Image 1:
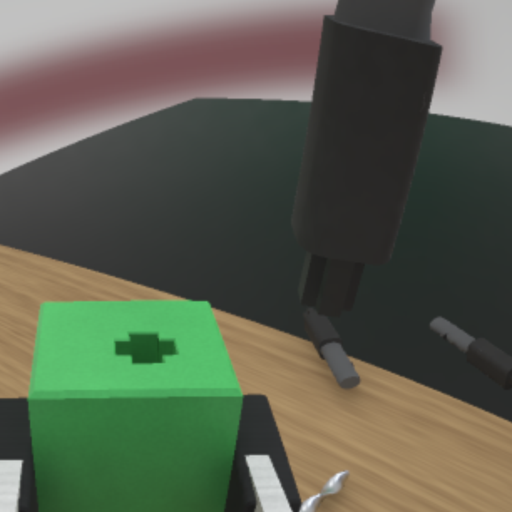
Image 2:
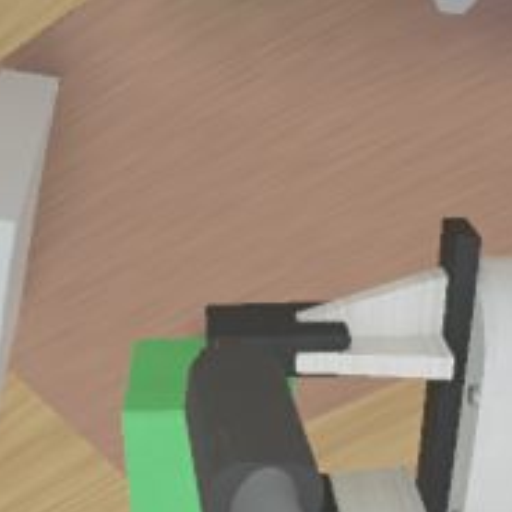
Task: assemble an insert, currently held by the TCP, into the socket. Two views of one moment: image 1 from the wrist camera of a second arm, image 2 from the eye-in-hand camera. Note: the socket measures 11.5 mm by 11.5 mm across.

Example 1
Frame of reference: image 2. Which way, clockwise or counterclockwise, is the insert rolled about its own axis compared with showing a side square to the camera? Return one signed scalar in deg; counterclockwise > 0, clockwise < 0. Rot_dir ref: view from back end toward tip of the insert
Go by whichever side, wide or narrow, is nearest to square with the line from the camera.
-20.0
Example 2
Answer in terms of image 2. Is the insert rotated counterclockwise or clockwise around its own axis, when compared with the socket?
Clockwise
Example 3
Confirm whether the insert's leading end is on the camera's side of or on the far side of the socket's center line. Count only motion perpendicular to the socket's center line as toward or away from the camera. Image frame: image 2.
Camera's side
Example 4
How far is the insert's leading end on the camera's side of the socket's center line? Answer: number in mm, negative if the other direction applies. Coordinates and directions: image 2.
33.7
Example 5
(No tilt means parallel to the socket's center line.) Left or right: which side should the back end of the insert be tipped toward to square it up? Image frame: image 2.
Left
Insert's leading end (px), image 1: [324, 302]
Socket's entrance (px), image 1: [145, 346]
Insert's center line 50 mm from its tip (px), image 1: [380, 40]
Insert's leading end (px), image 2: [225, 359]
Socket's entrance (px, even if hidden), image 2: [223, 476]
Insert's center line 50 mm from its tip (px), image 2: [262, 505]
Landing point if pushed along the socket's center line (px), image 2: [225, 335]
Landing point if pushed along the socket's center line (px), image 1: [314, 349]
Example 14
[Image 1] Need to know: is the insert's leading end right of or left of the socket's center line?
Right
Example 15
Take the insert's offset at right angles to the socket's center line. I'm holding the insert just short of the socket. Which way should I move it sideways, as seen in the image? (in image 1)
Left.
